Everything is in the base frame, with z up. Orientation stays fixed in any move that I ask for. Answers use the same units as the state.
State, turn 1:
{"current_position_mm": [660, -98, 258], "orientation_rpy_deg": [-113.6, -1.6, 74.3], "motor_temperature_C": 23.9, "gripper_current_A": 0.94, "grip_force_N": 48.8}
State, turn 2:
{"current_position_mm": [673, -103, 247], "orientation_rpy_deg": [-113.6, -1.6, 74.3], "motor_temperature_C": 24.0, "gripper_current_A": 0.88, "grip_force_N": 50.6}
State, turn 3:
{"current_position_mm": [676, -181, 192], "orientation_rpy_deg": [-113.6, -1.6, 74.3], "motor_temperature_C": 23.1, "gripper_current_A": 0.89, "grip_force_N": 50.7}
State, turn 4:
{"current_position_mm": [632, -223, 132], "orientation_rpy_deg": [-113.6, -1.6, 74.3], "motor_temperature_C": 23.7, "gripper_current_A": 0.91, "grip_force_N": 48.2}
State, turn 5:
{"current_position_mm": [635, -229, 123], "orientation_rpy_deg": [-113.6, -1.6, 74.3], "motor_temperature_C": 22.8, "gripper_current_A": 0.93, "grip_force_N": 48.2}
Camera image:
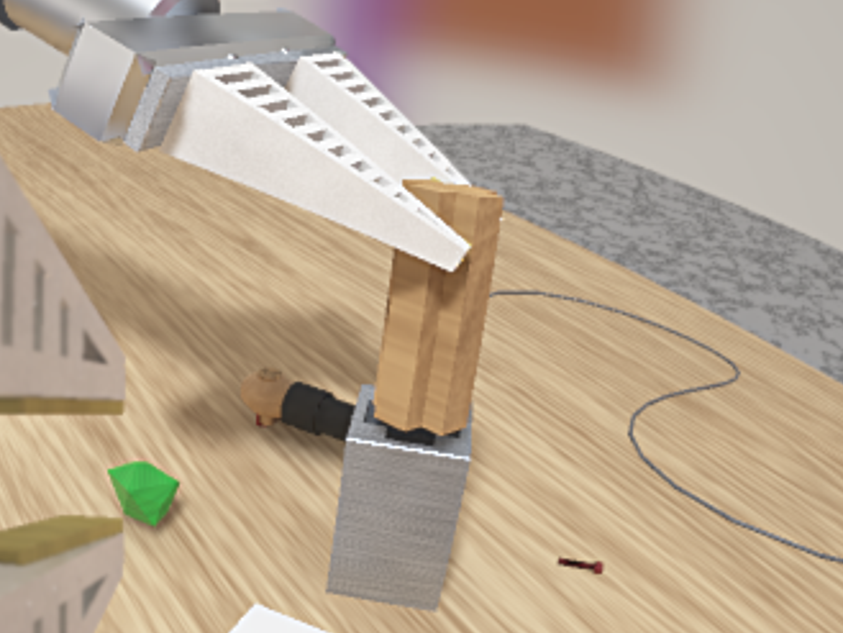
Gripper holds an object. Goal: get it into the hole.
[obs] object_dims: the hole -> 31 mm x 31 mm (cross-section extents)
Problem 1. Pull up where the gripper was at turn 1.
[660, -98, 258]
